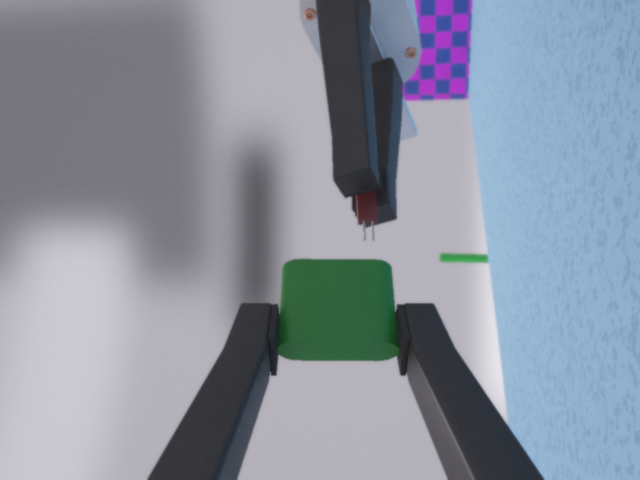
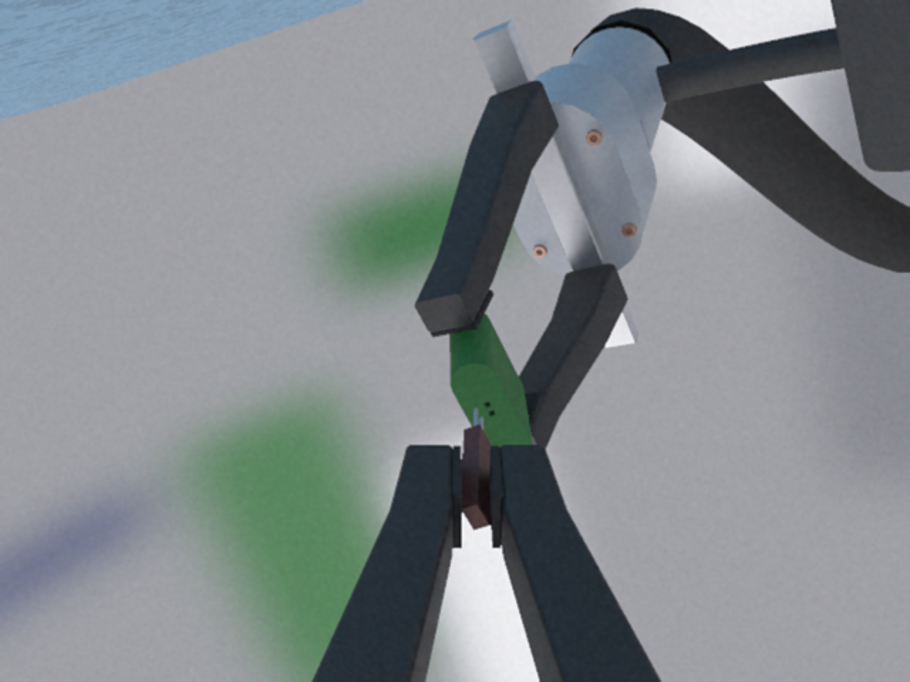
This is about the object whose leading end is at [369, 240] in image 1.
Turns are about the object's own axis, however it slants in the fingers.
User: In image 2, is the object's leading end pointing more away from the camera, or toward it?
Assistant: away

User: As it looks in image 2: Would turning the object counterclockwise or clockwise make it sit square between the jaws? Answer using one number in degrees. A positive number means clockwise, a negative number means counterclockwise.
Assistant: 25
